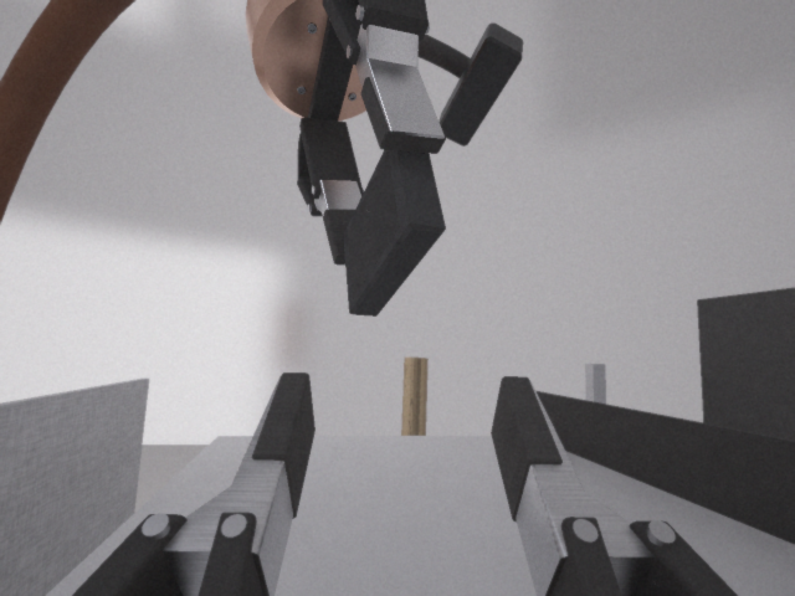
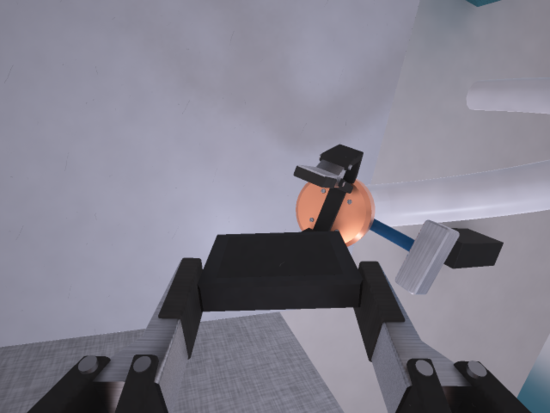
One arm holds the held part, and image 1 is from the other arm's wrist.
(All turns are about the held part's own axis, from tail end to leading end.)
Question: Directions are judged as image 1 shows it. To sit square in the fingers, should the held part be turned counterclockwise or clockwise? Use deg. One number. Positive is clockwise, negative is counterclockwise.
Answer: -3
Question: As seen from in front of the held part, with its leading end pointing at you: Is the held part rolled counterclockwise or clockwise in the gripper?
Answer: Clockwise
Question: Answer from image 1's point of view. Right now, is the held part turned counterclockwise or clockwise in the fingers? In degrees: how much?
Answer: Clockwise, 3°
